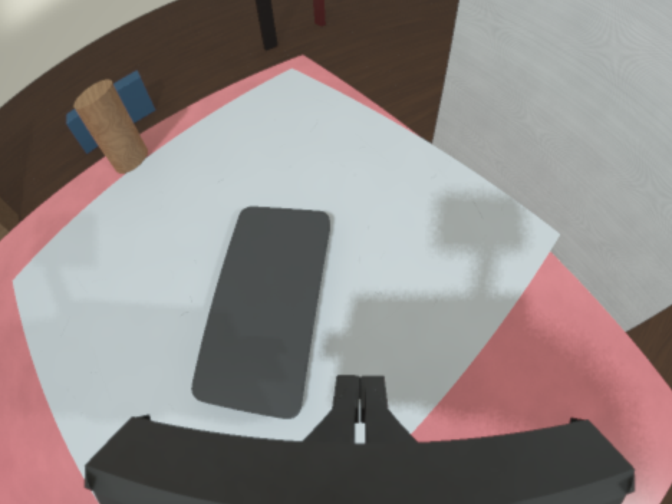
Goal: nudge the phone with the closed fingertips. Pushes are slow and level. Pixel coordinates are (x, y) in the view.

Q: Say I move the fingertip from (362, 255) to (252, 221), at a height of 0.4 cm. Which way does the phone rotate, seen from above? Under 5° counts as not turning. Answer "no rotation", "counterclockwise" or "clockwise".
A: counterclockwise
